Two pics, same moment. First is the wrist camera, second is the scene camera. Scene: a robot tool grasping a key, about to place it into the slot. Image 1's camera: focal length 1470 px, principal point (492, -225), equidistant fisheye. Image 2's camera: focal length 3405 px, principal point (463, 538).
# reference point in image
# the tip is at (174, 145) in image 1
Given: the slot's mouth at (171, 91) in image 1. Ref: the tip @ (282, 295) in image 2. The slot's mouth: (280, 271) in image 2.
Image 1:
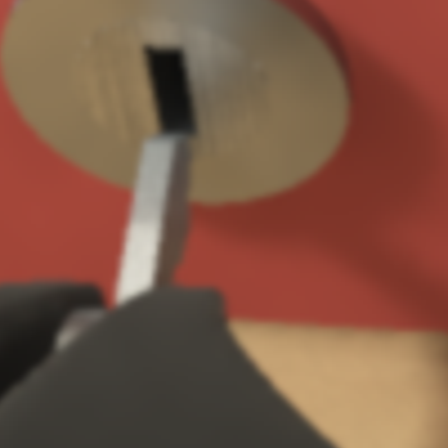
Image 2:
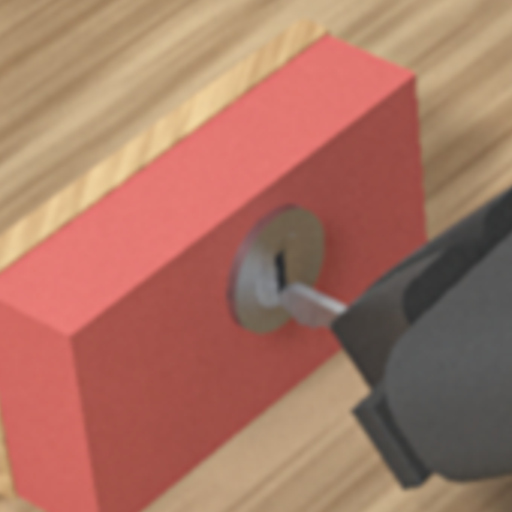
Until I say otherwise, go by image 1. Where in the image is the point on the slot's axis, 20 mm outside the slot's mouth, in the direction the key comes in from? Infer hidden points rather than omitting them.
(116, 321)
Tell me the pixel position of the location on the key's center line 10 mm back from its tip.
(156, 256)
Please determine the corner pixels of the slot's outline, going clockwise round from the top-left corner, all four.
(142, 44), (184, 47), (198, 136), (160, 133)
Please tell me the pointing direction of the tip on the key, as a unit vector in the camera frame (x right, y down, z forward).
[-0.01, -0.62, 0.79]
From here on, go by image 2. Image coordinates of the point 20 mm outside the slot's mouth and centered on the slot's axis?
(361, 310)
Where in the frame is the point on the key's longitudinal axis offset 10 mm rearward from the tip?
(324, 316)
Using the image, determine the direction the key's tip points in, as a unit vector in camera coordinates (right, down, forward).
[-0.81, -0.42, 0.42]
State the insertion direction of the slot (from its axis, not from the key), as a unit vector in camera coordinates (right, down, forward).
[-0.78, -0.41, 0.48]
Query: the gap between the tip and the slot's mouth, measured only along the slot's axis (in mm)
0.3 mm
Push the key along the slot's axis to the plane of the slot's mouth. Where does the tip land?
(281, 295)
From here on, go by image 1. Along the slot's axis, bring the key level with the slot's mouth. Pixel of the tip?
(175, 142)
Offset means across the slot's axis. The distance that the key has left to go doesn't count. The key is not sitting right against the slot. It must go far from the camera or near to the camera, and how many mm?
Near to the camera, by 5.5 mm.
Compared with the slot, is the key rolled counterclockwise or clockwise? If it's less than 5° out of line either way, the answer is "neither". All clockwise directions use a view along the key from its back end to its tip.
neither
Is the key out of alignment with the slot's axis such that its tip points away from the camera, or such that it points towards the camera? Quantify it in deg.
towards, 2°
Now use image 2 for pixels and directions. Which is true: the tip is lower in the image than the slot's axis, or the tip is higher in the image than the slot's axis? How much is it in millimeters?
lower, 4.0 mm
